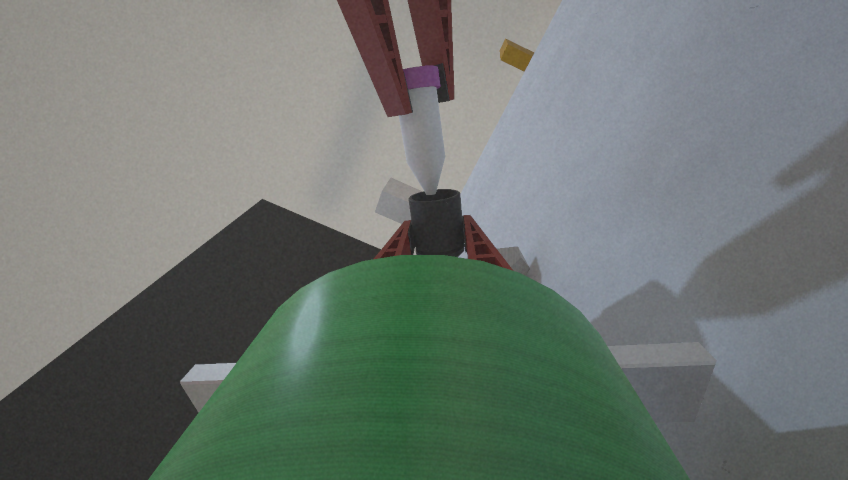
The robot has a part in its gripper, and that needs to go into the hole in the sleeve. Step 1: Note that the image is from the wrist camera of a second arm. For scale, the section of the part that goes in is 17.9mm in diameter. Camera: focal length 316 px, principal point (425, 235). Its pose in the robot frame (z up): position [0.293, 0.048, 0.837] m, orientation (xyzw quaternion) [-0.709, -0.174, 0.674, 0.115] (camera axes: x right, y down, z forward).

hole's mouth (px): (434, 194)
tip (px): (431, 194)
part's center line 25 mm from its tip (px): (422, 139)
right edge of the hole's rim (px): (457, 192)
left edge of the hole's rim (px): (411, 197)
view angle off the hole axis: 77 deg
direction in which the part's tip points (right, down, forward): [0.15, 0.94, 0.31]
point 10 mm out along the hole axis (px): (431, 173)
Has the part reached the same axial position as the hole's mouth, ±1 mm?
yes
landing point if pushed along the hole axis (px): (431, 194)
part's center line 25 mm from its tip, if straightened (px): (425, 139)
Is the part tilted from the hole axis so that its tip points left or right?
right
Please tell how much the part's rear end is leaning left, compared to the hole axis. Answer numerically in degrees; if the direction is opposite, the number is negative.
+2
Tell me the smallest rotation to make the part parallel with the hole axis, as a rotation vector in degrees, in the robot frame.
[-2, 1, -1]
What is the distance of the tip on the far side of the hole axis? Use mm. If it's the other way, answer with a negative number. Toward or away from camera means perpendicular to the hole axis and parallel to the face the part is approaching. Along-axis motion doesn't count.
+1.4
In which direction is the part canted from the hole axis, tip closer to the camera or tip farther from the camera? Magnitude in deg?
2 deg closer
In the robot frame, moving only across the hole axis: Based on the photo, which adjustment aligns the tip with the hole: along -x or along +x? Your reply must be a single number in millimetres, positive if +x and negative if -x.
+1.4
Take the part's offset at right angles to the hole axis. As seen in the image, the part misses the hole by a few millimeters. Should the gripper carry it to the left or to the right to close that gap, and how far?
To the right, 1.3 mm
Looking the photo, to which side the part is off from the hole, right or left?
Left
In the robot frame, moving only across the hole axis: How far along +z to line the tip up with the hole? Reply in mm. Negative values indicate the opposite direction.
-1.3
